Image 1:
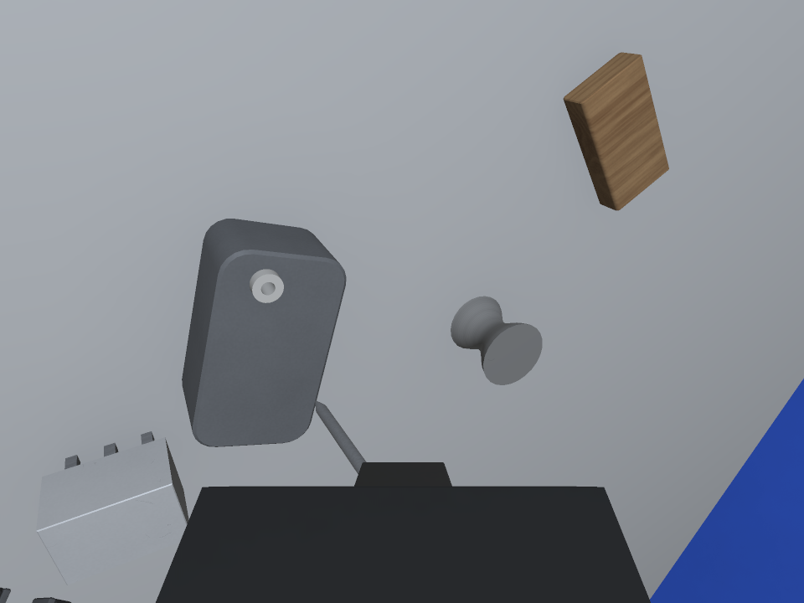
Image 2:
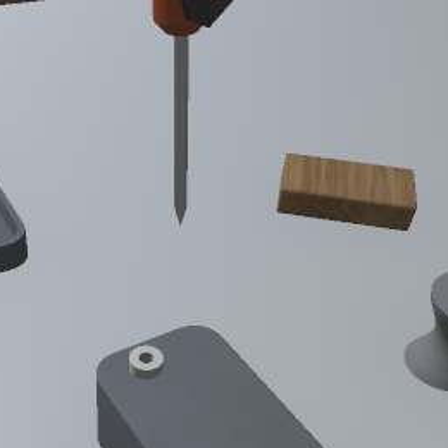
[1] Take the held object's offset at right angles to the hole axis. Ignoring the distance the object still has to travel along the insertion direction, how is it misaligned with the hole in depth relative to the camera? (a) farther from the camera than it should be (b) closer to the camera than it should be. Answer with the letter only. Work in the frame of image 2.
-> b
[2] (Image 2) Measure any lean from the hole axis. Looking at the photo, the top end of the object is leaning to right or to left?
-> left
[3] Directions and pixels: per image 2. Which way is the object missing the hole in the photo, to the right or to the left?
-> It's missing it to the right.
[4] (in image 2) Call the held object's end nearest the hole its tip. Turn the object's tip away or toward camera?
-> away
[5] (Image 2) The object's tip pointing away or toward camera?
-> toward
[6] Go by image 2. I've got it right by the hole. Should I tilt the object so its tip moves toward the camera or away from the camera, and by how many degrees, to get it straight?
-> Tip away from the camera, 5.7°
